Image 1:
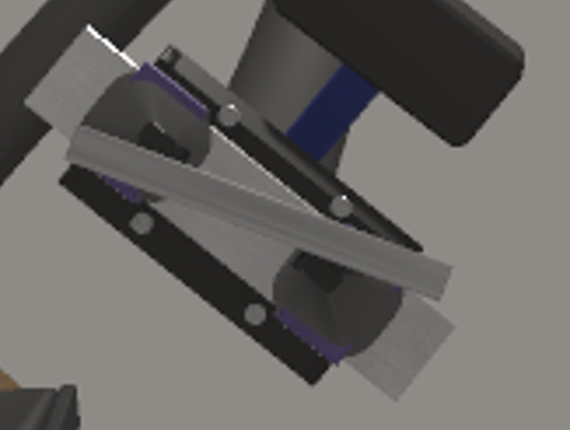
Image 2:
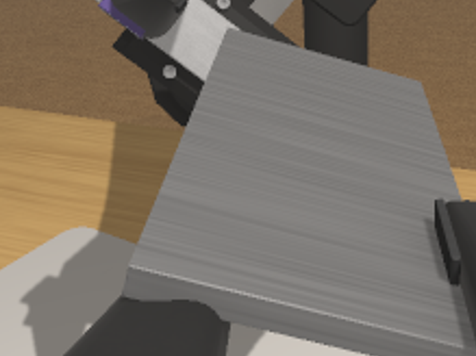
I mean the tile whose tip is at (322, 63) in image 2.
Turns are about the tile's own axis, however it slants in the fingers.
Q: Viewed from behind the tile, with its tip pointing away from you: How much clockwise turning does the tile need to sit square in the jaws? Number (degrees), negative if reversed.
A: -18

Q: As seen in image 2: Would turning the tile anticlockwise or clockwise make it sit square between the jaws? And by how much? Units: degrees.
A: Anticlockwise, 18 degrees

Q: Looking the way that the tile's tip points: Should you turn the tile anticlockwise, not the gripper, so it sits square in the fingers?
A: Yes
